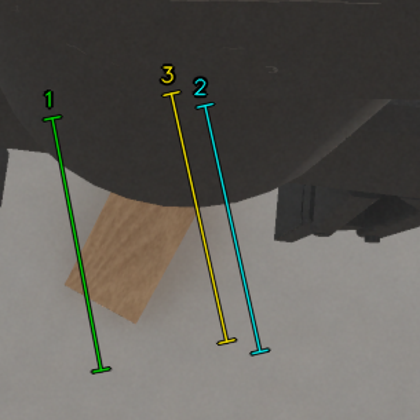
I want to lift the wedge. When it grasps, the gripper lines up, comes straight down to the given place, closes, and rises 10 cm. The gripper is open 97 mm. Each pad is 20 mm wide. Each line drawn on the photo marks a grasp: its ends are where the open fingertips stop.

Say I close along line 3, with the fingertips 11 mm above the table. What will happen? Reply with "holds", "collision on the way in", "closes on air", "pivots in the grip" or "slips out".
slips out
